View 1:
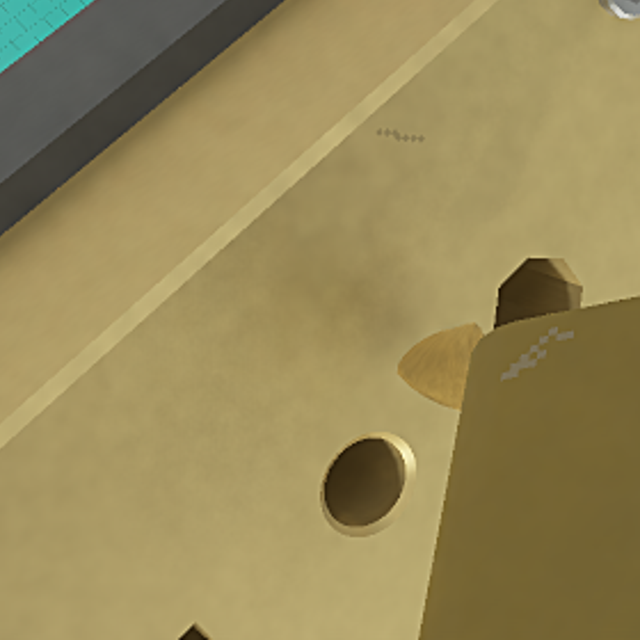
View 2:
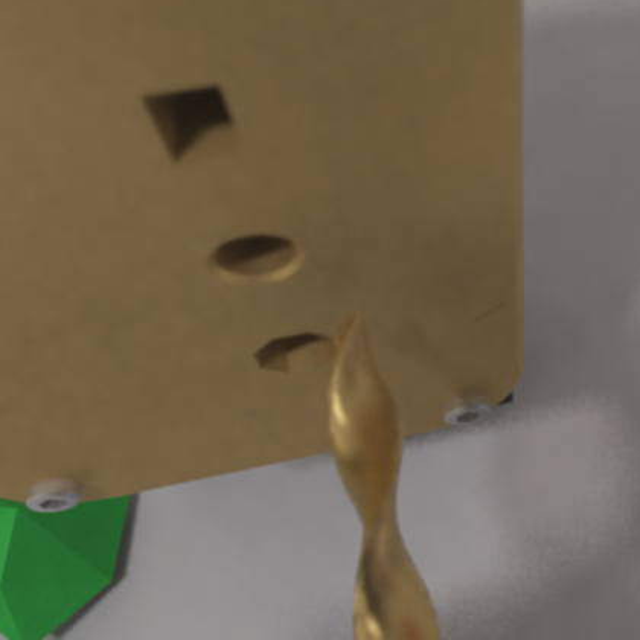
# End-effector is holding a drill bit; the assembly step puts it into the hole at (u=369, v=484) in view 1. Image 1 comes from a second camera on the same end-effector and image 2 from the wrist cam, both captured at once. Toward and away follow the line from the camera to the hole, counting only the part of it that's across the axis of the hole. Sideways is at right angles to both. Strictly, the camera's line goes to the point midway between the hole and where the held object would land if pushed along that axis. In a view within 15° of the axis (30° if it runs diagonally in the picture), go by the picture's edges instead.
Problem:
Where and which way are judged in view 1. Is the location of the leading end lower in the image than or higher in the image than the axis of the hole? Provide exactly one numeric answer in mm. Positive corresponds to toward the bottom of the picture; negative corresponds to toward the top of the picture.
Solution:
-8
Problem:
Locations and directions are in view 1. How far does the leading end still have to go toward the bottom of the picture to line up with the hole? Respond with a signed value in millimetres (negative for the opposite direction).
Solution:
8
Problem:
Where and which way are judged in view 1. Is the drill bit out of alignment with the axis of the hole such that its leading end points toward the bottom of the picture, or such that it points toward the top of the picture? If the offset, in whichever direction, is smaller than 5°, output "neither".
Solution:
neither
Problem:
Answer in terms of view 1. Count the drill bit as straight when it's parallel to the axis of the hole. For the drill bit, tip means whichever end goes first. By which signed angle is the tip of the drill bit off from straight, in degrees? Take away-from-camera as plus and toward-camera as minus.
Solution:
+3°
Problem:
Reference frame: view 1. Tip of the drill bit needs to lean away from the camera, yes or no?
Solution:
No
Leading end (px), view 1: (433, 353)
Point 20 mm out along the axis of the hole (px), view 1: (568, 602)
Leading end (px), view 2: (350, 332)
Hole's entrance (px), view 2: (256, 260)
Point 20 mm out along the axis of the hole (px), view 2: (265, 605)
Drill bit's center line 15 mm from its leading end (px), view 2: (386, 566)
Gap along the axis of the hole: 3 mm
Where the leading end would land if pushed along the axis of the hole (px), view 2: (347, 295)
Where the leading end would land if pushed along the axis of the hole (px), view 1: (407, 342)
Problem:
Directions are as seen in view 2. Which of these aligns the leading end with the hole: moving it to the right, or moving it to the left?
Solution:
Left
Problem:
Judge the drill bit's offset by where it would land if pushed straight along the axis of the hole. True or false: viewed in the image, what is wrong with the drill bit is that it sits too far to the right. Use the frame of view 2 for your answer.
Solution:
True
